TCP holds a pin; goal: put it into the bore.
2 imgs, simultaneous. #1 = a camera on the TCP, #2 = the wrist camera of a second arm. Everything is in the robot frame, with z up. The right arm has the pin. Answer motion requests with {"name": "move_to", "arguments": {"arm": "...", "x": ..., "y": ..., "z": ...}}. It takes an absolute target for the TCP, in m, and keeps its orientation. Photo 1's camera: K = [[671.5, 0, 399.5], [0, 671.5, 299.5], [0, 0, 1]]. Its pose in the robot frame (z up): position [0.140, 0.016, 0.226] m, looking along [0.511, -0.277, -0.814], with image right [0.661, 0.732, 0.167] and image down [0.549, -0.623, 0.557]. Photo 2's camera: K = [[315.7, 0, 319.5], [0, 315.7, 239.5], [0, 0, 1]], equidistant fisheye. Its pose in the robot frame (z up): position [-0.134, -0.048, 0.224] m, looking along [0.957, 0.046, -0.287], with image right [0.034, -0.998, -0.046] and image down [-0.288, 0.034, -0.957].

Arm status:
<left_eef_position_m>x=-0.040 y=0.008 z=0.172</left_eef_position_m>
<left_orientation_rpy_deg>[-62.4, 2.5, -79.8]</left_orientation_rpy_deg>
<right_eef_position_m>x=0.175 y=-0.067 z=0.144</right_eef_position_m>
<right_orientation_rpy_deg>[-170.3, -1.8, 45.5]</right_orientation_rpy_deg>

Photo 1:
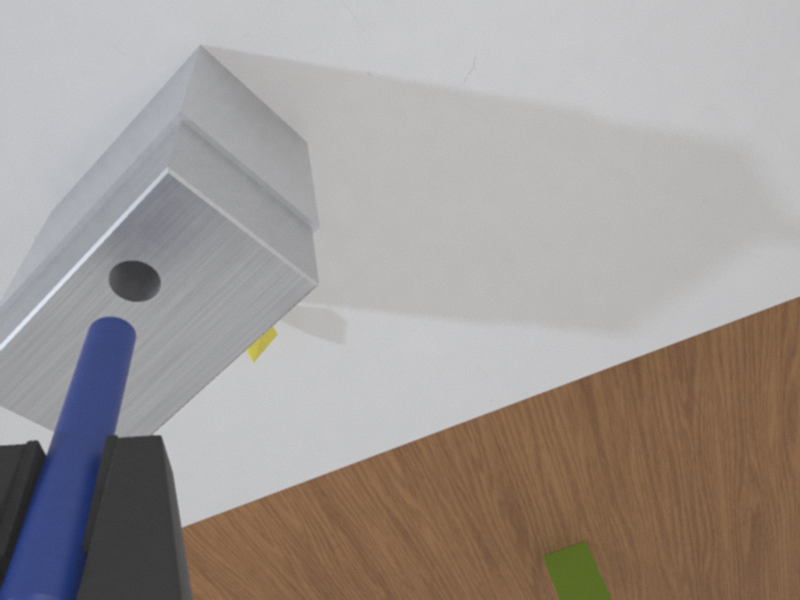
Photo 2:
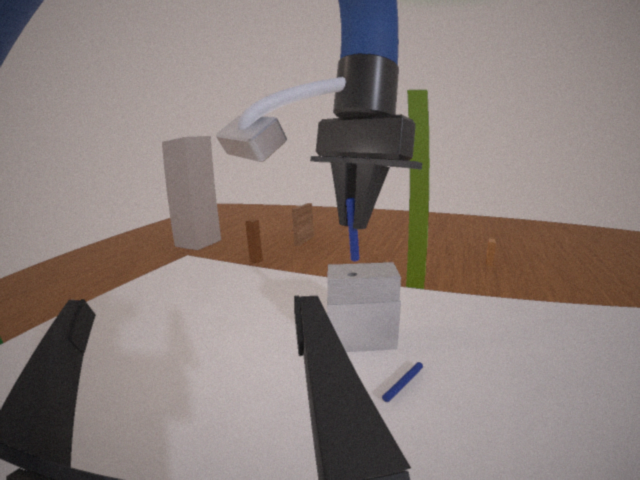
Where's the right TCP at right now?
x=0.175 y=-0.067 z=0.144
